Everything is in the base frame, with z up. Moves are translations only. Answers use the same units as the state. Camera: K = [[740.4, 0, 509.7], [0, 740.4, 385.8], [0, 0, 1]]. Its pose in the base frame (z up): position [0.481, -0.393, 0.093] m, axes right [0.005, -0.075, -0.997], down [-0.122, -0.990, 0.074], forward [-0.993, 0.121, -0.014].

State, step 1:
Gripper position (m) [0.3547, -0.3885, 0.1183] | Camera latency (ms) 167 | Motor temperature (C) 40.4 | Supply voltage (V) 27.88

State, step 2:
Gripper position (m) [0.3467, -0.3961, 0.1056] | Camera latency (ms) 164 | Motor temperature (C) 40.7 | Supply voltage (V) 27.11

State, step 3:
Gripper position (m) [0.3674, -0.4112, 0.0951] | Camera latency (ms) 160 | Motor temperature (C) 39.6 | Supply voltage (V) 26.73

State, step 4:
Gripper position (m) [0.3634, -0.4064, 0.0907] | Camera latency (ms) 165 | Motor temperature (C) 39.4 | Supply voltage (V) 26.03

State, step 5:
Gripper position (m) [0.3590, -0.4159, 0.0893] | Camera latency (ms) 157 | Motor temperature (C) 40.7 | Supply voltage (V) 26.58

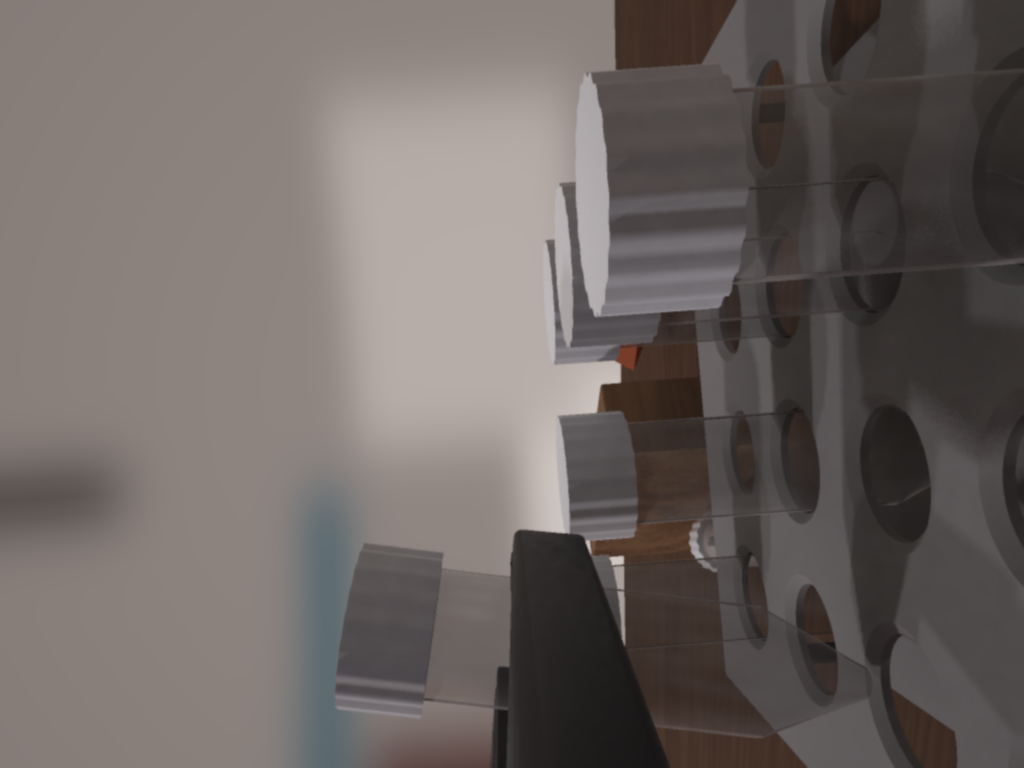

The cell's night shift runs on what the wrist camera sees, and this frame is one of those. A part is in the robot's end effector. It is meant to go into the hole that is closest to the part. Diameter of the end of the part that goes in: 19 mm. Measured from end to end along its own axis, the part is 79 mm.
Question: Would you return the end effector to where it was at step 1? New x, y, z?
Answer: [0.3547, -0.3885, 0.1183]

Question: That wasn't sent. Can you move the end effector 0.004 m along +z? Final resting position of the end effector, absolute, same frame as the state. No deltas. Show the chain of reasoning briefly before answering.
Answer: Now at [0.3590, -0.4159, 0.0893]
Move by [0.0000, 0.0000, 0.0040]
x: 0.3590 + 0.0000 = 0.3590
y: -0.4159 + 0.0000 = -0.4159
z: 0.0893 + 0.0040 = 0.0933
Answer: [0.3590, -0.4159, 0.0933]

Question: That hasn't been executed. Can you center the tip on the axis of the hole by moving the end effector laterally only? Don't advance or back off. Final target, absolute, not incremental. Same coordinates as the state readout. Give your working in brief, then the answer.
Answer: Now at [0.3590, -0.4159, 0.0893]
Move by [0.0088, -0.0013, 0.0000]
x: 0.3590 + 0.0088 = 0.3678
y: -0.4159 - 0.0013 = -0.4172
z: 0.0893 + 0.0000 = 0.0893
Answer: [0.3678, -0.4172, 0.0893]
